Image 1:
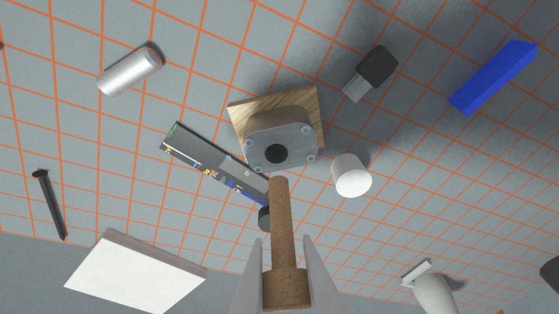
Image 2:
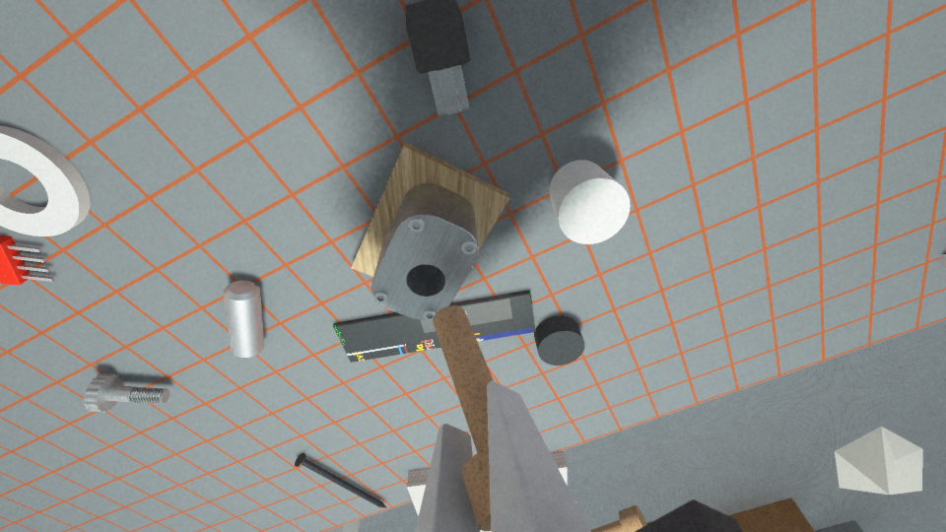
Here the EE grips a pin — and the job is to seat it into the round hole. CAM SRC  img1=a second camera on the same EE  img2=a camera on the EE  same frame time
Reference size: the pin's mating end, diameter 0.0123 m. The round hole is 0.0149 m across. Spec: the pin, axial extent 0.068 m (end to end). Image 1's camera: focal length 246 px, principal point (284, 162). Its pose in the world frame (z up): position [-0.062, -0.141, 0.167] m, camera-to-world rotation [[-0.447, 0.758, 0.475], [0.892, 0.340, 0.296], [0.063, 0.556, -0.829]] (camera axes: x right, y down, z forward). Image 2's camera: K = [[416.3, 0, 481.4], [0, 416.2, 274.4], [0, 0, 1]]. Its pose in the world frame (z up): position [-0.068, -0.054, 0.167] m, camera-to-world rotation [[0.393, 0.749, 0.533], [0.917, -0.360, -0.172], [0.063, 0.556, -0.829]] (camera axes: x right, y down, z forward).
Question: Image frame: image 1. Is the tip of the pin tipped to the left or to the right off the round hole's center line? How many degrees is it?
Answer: 0°
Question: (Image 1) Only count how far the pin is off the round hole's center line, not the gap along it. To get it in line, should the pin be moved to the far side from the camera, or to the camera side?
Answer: To the camera side, 10.5 mm.
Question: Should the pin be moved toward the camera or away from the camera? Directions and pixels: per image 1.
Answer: toward the camera
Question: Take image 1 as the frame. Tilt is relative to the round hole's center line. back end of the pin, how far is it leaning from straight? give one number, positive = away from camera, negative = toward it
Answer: +21°
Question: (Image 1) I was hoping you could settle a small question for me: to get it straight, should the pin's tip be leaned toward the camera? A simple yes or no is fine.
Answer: No
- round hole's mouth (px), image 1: (276, 153)
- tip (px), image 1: (278, 180)
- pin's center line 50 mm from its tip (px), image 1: (284, 266)
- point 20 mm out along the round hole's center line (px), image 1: (277, 172)
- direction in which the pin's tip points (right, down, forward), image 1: [-0.07, -0.81, 0.58]
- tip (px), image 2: (448, 315)
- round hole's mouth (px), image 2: (426, 280)
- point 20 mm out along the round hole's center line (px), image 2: (423, 313)
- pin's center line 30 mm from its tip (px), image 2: (475, 386)
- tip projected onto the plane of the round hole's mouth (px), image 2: (448, 293)
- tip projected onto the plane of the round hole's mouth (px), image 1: (277, 167)
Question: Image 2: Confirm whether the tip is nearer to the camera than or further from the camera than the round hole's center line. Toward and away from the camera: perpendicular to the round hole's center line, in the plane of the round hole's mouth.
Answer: further
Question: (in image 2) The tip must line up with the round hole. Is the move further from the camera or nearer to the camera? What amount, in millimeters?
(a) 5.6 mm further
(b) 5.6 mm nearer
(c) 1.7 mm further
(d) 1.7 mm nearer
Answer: b
